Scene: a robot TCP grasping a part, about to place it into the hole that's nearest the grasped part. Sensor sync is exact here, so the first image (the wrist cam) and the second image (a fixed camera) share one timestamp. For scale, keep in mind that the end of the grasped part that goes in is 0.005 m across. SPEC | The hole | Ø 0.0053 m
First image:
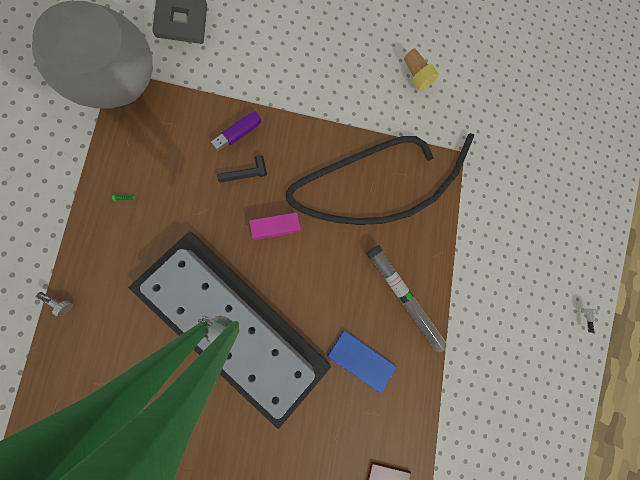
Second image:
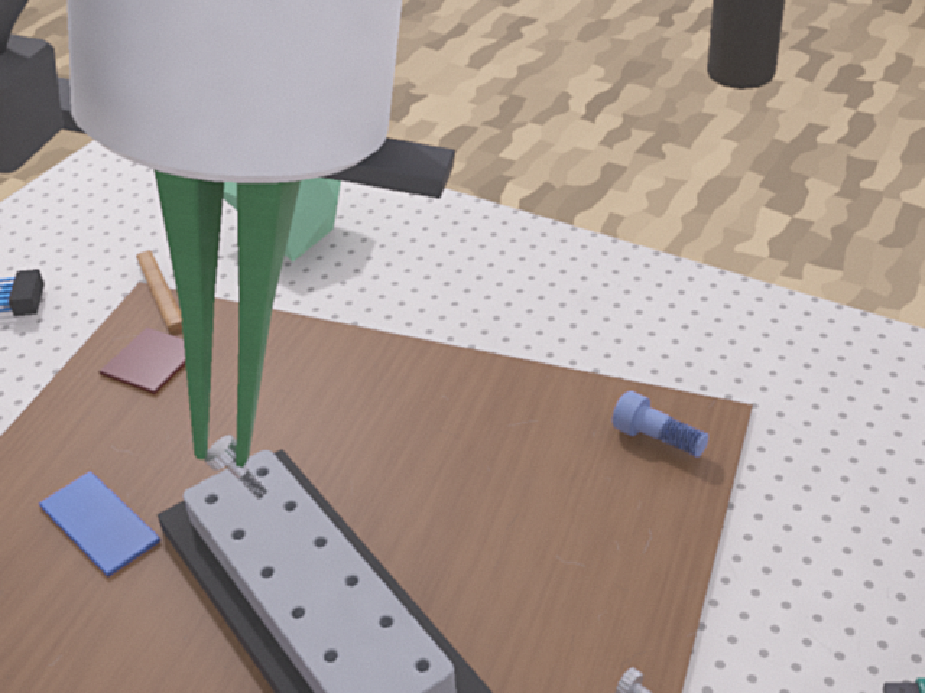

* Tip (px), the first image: (203, 320)
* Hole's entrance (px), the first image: (228, 308)
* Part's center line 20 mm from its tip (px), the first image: (219, 330)
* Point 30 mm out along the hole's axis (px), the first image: (219, 315)
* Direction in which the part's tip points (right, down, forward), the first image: [-0.66, 0.01, 0.75]
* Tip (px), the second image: (262, 494)
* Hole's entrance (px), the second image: (297, 612)
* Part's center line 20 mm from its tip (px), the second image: (223, 453)
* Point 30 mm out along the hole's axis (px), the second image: (285, 562)
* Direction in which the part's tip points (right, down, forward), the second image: [0.57, 0.71, 0.40]
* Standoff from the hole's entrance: 70.4 mm
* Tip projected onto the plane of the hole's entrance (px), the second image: (294, 620)
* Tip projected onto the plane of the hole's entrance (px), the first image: (229, 303)

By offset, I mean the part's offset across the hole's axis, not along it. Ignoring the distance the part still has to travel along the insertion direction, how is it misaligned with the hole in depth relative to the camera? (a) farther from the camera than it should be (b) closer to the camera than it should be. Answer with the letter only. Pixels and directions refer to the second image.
b

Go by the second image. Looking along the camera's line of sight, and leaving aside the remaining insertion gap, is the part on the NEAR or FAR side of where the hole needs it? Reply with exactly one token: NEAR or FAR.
NEAR

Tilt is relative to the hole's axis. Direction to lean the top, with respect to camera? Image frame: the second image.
Toward the camera.

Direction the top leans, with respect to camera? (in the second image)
Away from the camera.

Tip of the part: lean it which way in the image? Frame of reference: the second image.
Left

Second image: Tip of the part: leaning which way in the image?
Right

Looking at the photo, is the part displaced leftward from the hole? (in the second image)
Yes

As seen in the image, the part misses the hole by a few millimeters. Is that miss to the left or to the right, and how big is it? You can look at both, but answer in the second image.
To the left, 1.9 mm

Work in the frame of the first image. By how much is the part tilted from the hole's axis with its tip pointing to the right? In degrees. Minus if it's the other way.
-34

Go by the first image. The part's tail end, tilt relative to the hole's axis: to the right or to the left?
Right
